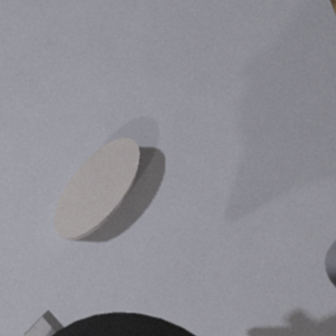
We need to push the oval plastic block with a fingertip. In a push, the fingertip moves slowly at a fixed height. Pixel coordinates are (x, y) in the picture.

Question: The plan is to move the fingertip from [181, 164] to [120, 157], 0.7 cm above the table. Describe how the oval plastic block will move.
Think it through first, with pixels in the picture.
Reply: In the picture, it goes mostly left.
The center of mass is at [98, 189].
The push's line passes above the center of mass.
Pushing left, above the center of mass, turns it counterclockwise.
Answer: It slides, and turns counterclockwise by about 25° (seen from above).
